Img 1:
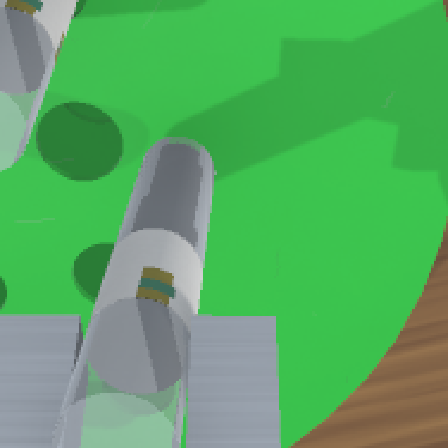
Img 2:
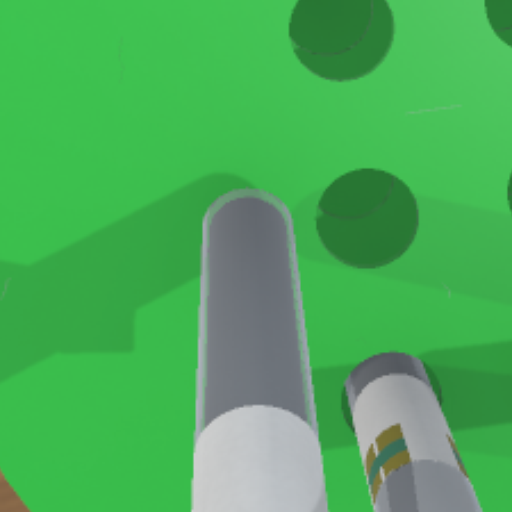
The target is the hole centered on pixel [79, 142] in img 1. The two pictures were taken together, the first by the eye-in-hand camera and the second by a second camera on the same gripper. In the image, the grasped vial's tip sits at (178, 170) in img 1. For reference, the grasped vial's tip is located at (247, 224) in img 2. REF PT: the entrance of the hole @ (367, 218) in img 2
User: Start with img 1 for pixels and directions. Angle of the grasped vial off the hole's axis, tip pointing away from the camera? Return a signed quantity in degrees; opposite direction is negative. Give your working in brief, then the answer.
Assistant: Tip at (178, 170)
50 mm back along its center line: (150, 295)
If it were straight, that would be at (153, 364)
The difference has a component of 61.8 px towards the camera
At about 6.22 px/mm, that's 61.8 / 6.22 = 9.9 mm
Its tail end leans asin(9.9 / 50) = 11° that way, so its tip points away from the camera
Final answer: 11
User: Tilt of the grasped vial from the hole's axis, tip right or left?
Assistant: right
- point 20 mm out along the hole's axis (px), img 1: (62, 205)
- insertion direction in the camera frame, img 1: [-0.01, -0.65, 0.76]
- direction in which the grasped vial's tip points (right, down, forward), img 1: [-0.01, -0.48, 0.88]
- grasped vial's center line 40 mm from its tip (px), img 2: (256, 436)
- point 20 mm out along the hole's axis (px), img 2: (389, 272)
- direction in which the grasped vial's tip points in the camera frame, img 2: [-0.01, -0.32, 0.95]
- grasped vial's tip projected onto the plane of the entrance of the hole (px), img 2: (246, 210)
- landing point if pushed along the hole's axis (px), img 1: (180, 153)
